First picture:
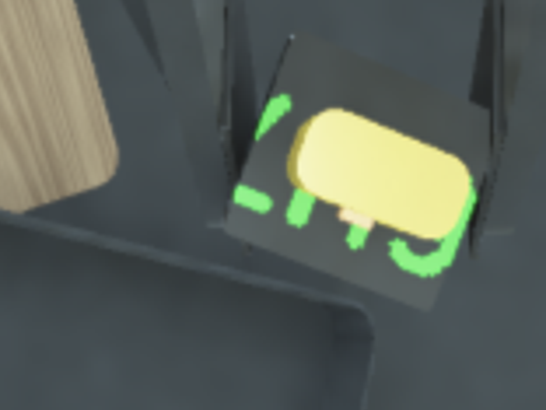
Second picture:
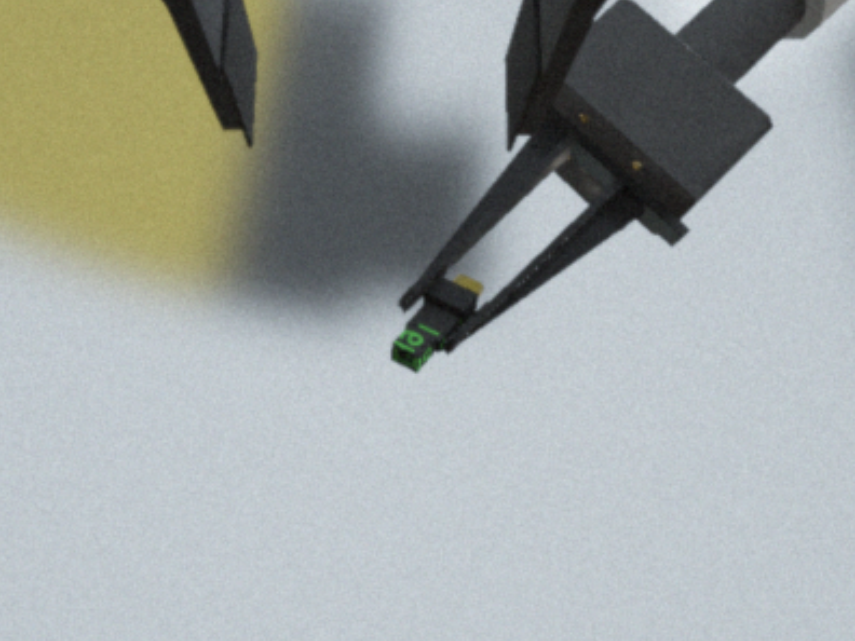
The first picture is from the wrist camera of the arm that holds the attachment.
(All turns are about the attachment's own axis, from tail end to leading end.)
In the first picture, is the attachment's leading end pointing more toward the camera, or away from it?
away

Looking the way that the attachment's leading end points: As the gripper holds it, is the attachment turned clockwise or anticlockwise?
clockwise

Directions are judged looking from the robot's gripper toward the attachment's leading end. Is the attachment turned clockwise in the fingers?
yes

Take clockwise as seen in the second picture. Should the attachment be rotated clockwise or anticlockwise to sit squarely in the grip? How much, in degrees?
20 degrees clockwise
